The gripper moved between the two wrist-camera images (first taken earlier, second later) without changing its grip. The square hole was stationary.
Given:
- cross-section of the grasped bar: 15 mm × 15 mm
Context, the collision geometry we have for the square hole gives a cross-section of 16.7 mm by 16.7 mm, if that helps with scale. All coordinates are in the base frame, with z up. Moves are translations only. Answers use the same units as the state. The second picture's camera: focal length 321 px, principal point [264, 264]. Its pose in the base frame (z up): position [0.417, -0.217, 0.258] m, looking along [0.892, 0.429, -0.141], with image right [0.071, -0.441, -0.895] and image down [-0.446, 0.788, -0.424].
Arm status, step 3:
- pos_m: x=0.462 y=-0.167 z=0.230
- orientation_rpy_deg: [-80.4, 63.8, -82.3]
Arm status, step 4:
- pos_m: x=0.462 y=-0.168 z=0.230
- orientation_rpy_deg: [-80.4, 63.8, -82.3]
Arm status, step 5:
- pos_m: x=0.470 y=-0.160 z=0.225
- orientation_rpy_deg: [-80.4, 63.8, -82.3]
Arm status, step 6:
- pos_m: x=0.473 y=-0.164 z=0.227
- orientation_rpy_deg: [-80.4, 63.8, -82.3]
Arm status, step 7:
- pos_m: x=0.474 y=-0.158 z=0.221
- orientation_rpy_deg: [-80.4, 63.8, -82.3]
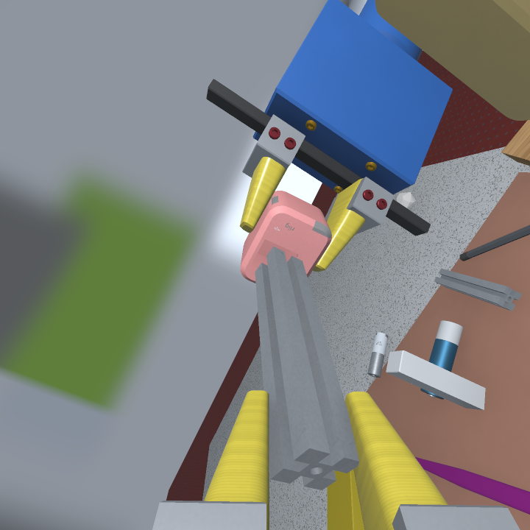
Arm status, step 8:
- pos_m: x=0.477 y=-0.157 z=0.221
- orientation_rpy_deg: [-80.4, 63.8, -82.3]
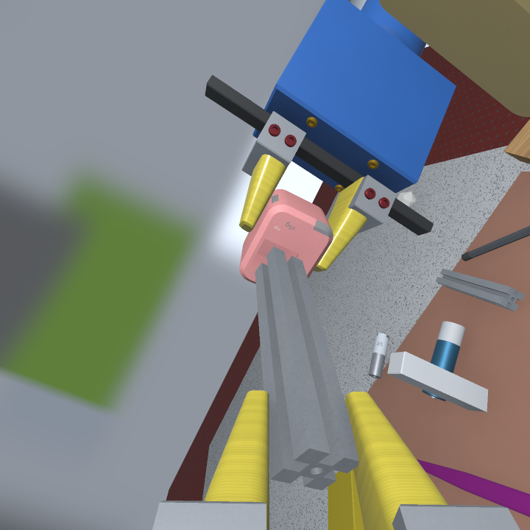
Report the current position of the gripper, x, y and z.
x=0.477 y=-0.157 z=0.221
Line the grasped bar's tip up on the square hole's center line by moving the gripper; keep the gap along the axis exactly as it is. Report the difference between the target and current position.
x=0.000 y=0.000 z=0.002
